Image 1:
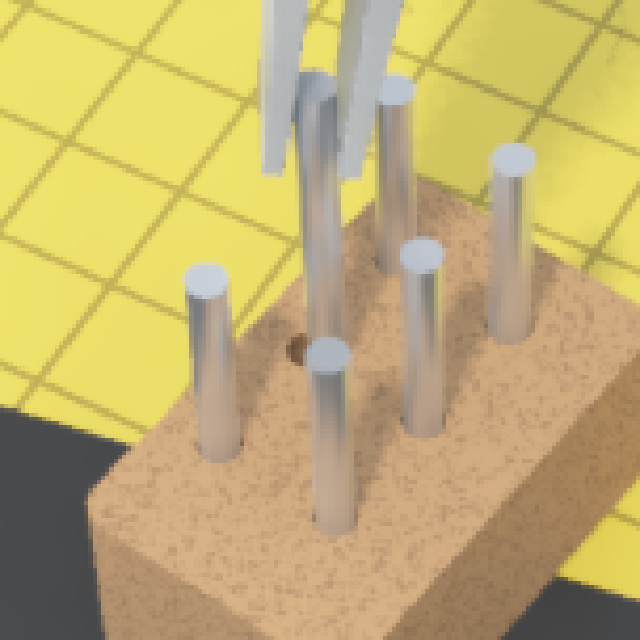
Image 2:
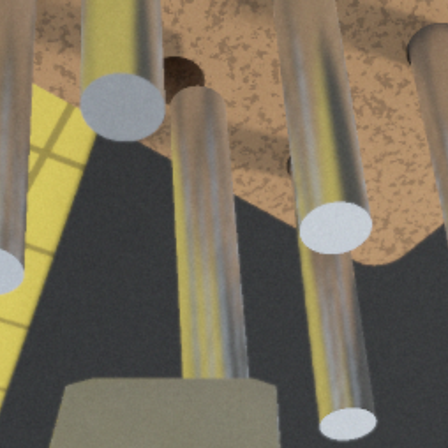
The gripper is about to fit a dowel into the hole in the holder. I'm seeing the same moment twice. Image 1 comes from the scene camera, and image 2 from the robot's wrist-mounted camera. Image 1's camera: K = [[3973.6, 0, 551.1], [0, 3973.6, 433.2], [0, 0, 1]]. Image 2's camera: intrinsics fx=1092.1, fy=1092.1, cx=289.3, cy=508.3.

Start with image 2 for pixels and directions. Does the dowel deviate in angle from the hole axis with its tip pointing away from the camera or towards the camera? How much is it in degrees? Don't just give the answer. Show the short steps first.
Tip at (197, 109)
20 mm back along its center line: (209, 282)
If it were straight, that would be at (208, 280)
The difference has a component of 1.6 px away from the camera
At about 8.44 px/mm, that's 1.6 / 8.44 = 0.2 mm
Its rear end leans asin(0.2 / 20) = 1° that way, so its tip points towards the camera
=> towards, 1 degree

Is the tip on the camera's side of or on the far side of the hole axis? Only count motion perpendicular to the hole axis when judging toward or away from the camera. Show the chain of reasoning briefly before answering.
Image 2: tip at (197, 109), hole at (175, 81)
Image 1: tip at (327, 330), hole at (309, 349)
Let g be the gap along the axis, d the offset away from image 2's camera, and s the offset to the right in image 2
s ≈ 1.9 mm
In image 2 it looks 2.3 mm out along the axis: 0.63 g + 0.78 d - 0.01 s = 2.3
In image 1 it looks 2.2 mm across the axis (right is positive): -1.0 d - 0.03 s = 2.2
Solving: g = 6.5 mm, d = -2.3 mm
=> camera's side

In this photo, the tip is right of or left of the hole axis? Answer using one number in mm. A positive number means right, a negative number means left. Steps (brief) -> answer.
Tip at (197, 109), hole at (175, 81)
Gap along the axis ≈ 6.5 mm
Pushed straight in, it lands at (194, 60)
Its miss has a component of 20.5 px right
Scale that way ≈ 10.82 px/mm
Offset = 20.5 / 10.82 = 1.9 mm
=> +1.9
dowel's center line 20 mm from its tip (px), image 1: (320, 227)
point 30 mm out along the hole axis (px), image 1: (301, 195)
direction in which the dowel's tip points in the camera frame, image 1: [-0.01, 0.57, 0.82]
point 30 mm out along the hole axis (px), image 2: (187, 334)
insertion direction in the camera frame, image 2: [-0.08, -0.87, 0.49]
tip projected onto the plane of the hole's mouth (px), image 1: (328, 362)
